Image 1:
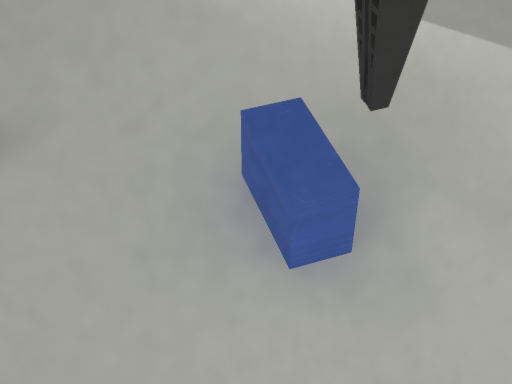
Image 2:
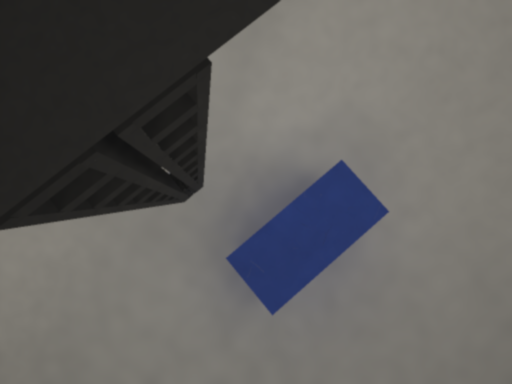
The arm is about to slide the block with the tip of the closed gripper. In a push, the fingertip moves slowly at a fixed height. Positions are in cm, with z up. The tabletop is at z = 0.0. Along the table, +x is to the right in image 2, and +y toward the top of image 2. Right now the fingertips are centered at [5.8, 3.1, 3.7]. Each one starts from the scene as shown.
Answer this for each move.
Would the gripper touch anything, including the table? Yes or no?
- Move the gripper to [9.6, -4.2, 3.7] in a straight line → Yes
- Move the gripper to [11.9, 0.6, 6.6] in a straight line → No
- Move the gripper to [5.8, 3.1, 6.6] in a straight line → No
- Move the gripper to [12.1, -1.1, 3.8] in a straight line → Yes
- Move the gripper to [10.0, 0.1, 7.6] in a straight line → No
